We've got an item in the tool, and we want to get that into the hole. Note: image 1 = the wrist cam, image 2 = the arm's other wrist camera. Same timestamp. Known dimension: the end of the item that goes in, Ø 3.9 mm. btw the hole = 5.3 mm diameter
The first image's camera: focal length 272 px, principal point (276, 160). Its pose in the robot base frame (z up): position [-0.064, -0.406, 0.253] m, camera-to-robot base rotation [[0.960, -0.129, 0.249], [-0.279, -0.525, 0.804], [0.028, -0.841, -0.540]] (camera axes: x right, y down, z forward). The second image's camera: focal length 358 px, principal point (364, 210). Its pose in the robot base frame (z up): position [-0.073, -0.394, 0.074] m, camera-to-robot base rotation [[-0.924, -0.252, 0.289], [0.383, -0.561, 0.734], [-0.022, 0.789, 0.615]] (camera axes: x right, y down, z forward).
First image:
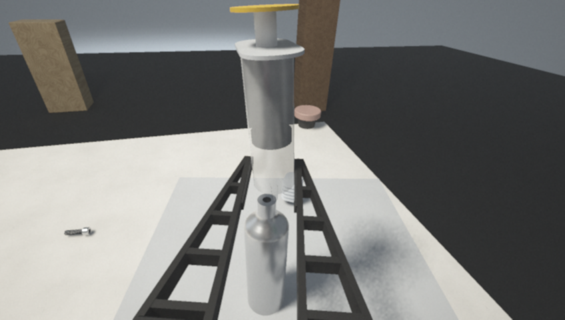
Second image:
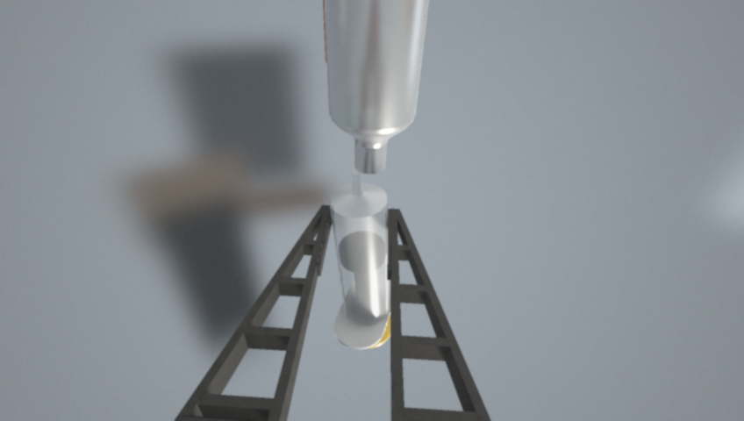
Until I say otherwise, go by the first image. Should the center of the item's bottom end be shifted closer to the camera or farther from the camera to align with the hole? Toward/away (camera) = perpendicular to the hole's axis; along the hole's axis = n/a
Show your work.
The first image: tip at (275, 198), hole at (266, 199)
The second image: tip at (356, 172), hole at (370, 166)
Let g be the gap along the axis, d the offset away from the first image's camera, and s the offset to the right in the first image
s ≈ 4.9 mm
In the first image it looks 0.5 mm out along the axis: 0.75 g + 0.66 d - 0.01 s = 0.5
In the second image it looks 2.8 mm out along the axis: 0.86 g - 0.51 d - 0.04 s = 2.8
Solving: g = 2.4 mm, d = -1.9 mm
Final answer: Farther

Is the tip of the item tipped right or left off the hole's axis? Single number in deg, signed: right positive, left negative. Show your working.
Tip at (275, 198)
50 mm back along its center line: (270, 120)
If it were straight, that would be at (277, 121)
The difference has a component of 6.7 px left
At about 2.01 px/mm, that's 6.7 / 2.01 = 3.3 mm
Its tail end leans asin(3.3 / 50) = 4° that way, so its tip points right
Final answer: 4

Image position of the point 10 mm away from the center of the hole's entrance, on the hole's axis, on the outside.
(267, 186)

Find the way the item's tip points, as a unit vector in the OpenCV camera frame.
[0.04, 0.85, 0.52]

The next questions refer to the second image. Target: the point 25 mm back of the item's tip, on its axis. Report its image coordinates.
(360, 222)

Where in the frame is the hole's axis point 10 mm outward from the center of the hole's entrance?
(369, 187)

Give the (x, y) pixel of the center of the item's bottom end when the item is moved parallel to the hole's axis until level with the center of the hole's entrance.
(356, 167)

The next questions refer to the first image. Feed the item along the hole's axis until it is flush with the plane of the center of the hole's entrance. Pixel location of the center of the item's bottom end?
(274, 201)

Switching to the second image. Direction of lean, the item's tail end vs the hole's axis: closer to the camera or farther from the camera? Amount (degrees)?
1° farther
